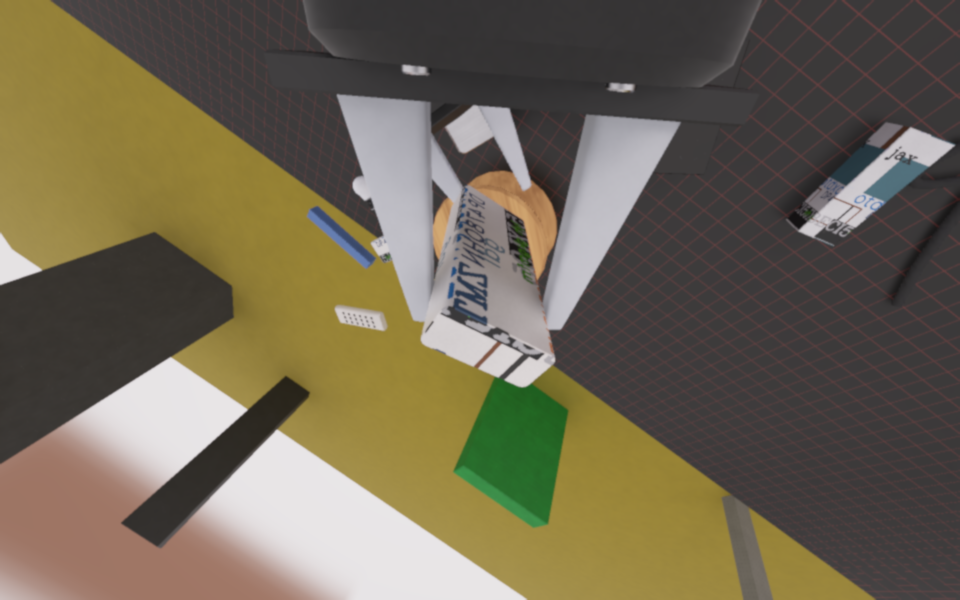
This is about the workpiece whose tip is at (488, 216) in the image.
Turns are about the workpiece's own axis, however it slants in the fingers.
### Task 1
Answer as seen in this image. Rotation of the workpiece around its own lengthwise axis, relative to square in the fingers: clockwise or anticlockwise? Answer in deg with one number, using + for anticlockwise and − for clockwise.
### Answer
-28.7
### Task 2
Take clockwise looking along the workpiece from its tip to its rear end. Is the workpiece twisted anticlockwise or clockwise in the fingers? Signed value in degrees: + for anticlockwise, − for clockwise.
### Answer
+28.7
